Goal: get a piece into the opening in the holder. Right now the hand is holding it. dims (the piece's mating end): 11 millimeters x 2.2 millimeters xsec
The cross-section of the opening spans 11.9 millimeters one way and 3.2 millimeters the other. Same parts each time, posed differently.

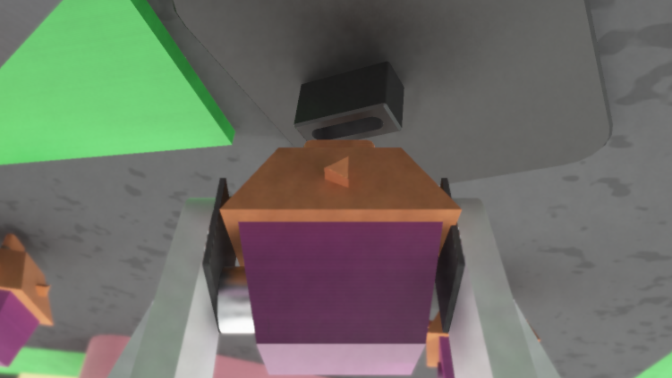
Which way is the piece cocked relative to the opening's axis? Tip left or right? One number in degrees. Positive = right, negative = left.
-6
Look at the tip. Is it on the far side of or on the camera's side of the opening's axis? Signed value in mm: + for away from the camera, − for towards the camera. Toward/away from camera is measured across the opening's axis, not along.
+2
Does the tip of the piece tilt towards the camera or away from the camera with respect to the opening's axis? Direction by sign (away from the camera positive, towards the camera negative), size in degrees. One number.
-1
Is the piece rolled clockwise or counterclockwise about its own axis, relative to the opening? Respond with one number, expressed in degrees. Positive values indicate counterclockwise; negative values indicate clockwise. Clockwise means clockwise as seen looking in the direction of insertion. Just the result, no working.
-27
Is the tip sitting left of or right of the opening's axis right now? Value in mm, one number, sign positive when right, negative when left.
-1
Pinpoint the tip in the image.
(339, 143)
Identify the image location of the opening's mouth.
(346, 129)
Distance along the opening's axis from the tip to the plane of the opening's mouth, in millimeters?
1 mm

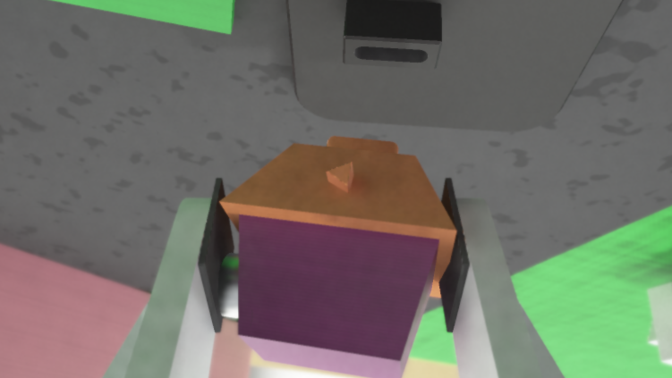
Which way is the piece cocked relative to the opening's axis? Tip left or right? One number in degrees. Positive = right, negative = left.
+5
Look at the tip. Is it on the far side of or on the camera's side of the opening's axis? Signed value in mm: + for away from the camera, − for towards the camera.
+3
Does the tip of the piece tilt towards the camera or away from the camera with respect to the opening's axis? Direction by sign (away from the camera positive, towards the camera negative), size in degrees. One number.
-2
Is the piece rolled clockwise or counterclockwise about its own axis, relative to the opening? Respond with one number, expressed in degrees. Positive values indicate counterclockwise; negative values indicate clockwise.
+5
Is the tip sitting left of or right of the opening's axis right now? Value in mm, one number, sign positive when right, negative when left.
-4
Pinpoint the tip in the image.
(363, 142)
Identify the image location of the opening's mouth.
(390, 54)
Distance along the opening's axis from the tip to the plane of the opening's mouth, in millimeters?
15 mm

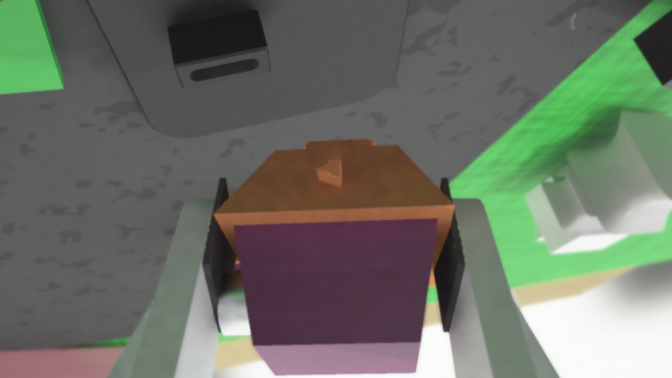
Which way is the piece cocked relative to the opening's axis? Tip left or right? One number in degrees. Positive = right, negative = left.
+15
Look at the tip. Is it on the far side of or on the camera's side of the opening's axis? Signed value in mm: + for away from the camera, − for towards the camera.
0
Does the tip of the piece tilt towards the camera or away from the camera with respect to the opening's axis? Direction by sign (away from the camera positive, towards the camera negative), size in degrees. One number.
+6
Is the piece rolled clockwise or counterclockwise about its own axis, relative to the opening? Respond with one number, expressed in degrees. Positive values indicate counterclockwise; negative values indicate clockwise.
+5
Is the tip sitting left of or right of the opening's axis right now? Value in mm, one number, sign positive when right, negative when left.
+15
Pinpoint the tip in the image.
(339, 143)
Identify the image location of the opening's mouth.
(224, 70)
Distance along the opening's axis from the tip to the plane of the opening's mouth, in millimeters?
19 mm

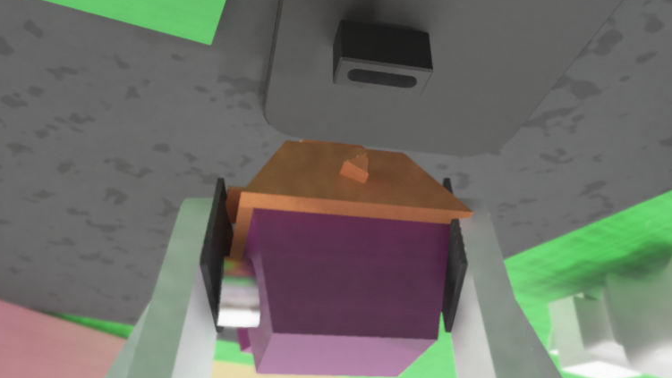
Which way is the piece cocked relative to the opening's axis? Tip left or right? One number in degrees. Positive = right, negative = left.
-2
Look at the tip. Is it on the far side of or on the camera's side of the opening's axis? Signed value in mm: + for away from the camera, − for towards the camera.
+1
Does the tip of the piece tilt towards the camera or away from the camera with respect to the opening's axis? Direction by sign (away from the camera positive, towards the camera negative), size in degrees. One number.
+3
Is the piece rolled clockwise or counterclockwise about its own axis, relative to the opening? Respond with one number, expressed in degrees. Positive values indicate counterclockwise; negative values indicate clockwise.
-2
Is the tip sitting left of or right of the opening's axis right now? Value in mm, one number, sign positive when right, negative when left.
-8
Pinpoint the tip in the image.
(332, 146)
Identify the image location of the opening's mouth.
(382, 78)
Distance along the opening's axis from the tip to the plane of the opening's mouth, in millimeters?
13 mm

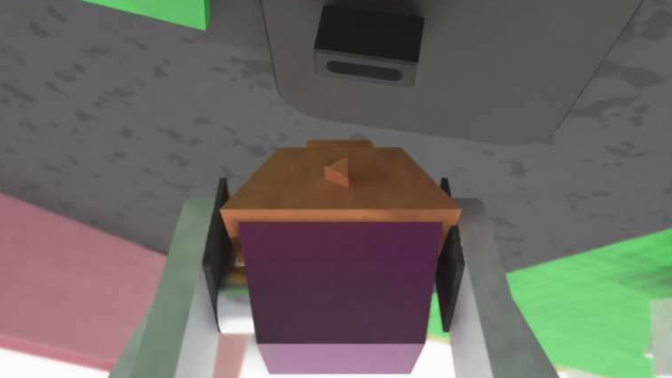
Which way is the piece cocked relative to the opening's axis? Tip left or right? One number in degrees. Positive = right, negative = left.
-9
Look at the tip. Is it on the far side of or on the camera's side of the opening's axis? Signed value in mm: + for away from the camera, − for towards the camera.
+7
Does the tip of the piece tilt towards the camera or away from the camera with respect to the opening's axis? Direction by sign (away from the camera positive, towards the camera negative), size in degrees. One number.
+8
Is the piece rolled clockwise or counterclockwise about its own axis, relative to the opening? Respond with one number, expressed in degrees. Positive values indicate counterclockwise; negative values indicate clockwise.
-1
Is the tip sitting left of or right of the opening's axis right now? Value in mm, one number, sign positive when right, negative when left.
-2
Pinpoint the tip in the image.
(339, 143)
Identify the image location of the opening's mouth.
(364, 70)
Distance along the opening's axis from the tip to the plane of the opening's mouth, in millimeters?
10 mm

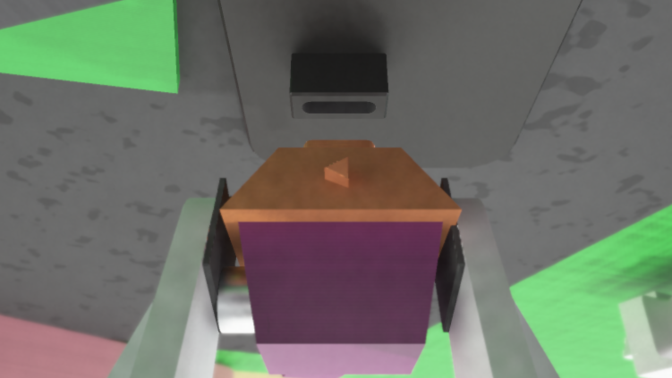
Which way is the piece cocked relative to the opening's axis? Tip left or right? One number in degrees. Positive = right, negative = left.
0
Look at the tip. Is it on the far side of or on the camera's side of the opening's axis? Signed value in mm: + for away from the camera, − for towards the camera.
0
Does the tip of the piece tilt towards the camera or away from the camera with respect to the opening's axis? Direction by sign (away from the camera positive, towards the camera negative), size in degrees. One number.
0
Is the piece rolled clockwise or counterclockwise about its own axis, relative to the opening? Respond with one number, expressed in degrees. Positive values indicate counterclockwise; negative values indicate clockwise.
0
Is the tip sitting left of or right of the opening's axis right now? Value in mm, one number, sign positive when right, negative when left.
0
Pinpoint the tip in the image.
(339, 143)
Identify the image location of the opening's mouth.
(338, 107)
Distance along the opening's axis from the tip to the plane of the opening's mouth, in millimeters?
7 mm

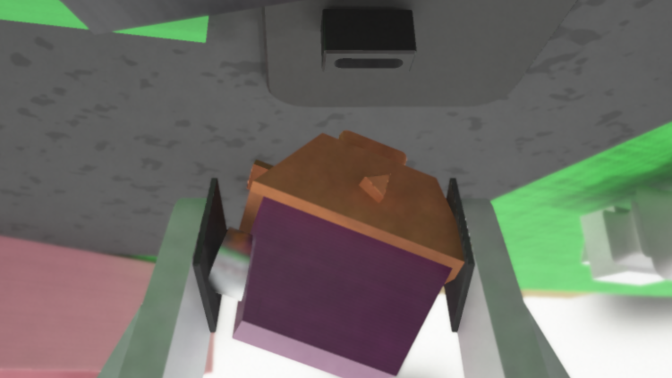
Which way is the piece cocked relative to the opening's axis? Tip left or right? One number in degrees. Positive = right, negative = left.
+18
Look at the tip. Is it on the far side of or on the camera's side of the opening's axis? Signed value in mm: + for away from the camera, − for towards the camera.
-5
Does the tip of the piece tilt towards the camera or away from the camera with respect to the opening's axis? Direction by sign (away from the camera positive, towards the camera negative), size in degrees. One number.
+8
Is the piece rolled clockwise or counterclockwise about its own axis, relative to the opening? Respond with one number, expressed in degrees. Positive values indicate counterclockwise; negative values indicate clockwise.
-9
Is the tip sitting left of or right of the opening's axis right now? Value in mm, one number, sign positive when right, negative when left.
0
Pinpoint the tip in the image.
(374, 144)
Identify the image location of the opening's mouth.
(368, 63)
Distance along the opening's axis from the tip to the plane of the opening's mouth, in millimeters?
17 mm

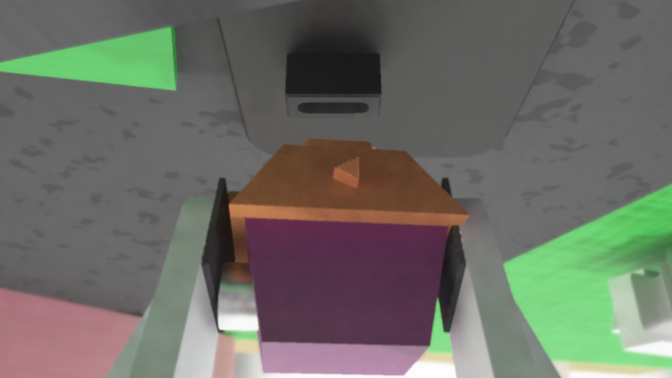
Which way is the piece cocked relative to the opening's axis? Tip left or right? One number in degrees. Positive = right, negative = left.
0
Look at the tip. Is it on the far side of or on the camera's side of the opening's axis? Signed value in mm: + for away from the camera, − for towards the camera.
-2
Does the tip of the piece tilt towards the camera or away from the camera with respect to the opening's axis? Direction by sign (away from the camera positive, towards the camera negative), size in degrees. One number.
+4
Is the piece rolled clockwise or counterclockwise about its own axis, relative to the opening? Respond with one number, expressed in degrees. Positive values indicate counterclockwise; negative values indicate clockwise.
-5
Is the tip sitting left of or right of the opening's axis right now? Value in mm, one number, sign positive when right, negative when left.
+1
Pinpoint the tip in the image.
(338, 143)
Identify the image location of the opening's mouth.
(333, 107)
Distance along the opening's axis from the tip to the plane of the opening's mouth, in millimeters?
8 mm
